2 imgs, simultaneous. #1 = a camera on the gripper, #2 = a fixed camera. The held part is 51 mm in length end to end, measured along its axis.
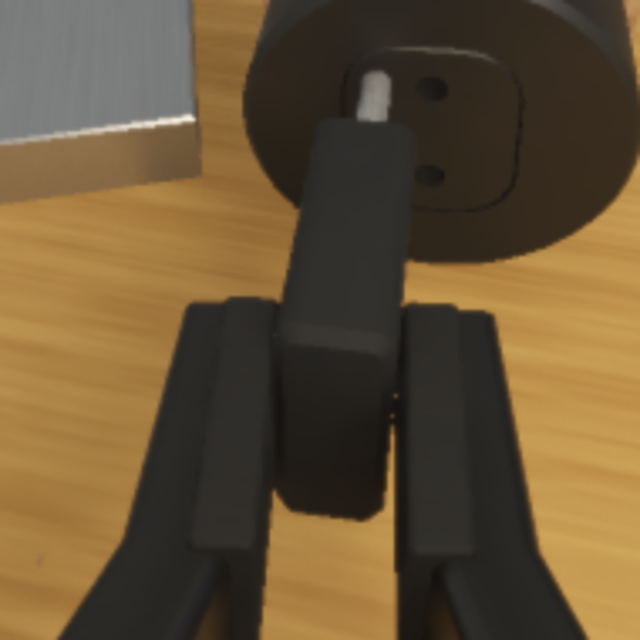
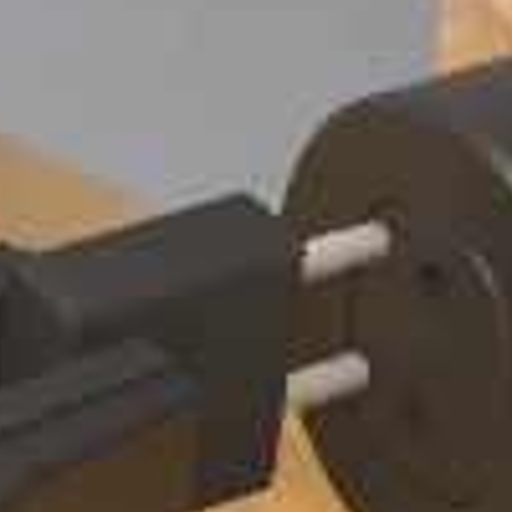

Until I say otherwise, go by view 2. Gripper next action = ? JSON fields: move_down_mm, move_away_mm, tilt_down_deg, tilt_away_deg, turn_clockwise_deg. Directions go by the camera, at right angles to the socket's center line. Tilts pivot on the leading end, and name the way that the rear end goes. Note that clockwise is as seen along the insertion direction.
{"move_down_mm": 7.4, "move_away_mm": -5.5, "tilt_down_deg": 0, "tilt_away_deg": 0, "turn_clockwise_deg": -2}
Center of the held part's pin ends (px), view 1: [374, 125]
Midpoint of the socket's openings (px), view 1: [430, 133]
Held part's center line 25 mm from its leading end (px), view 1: [356, 254]
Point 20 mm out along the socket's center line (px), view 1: [423, 234]
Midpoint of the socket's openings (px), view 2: [423, 353]
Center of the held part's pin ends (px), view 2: [370, 304]
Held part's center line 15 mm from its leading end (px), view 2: [272, 335]
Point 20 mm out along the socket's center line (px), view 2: [291, 396]
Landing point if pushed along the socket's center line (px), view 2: [379, 301]
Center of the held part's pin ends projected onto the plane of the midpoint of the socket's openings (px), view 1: [375, 119]
